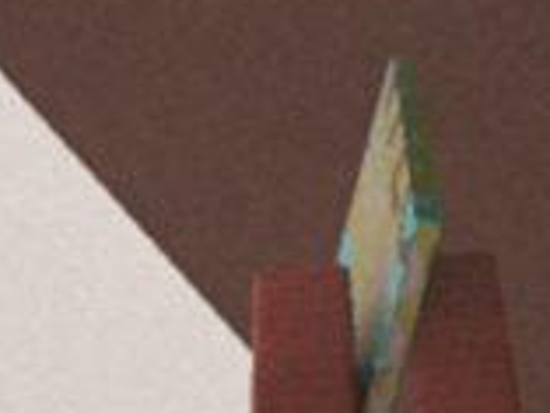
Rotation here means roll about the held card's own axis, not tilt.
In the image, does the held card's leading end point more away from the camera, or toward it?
away
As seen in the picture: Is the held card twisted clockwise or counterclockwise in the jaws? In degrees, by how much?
17.9° clockwise
